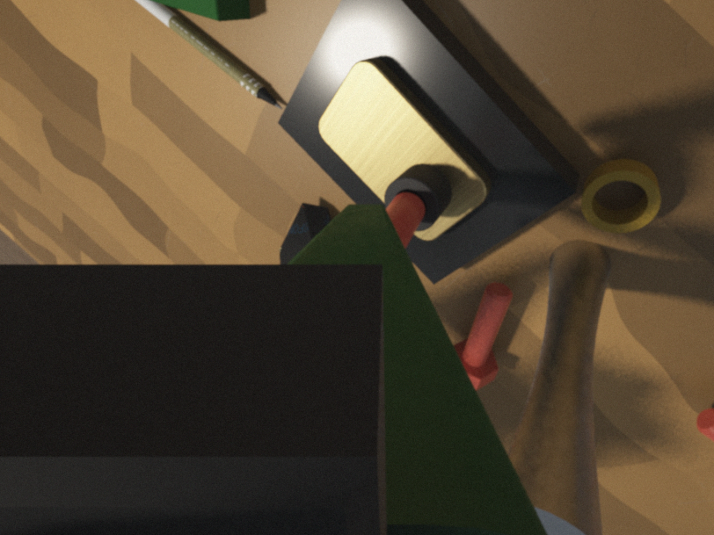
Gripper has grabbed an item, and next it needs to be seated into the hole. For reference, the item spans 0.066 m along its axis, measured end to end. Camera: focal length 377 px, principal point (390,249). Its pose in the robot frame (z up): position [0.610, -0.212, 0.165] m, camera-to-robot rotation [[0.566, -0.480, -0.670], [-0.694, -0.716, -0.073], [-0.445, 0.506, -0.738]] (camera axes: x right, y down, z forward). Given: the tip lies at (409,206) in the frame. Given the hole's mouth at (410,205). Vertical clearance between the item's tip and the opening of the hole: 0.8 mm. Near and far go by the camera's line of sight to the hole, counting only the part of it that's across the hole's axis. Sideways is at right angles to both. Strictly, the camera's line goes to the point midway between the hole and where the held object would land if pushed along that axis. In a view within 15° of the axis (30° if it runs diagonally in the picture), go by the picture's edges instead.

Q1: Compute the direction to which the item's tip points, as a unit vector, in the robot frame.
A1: [-0.08, 0.10, -0.99]

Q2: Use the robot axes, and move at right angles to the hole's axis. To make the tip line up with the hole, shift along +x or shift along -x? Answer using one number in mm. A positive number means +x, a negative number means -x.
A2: 0.0

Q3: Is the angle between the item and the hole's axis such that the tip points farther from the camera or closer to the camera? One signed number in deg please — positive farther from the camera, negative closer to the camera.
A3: 4

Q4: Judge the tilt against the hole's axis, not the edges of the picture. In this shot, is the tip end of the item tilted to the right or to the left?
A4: It's tilted to the left.

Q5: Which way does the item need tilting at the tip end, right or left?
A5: Right

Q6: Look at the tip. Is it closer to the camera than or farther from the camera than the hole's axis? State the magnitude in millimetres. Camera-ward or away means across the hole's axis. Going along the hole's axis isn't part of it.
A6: 0.0 mm

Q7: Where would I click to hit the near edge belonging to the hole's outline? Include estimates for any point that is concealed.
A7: (420,194)

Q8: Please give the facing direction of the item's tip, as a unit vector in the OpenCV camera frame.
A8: [0.33, -0.53, 0.78]

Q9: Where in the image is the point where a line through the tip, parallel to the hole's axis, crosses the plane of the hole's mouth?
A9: (410,205)

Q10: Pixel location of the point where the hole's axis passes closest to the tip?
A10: (409,206)
